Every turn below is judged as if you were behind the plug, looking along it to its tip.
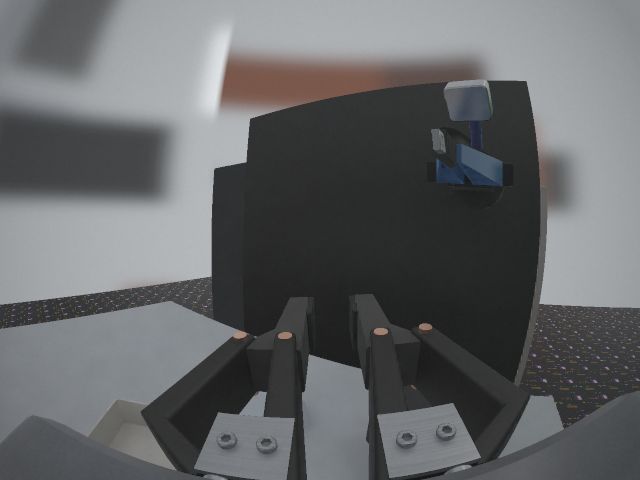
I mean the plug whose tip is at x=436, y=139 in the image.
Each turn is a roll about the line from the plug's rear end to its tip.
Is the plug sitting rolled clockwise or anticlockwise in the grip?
Clockwise

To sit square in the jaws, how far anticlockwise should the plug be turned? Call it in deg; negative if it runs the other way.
+7
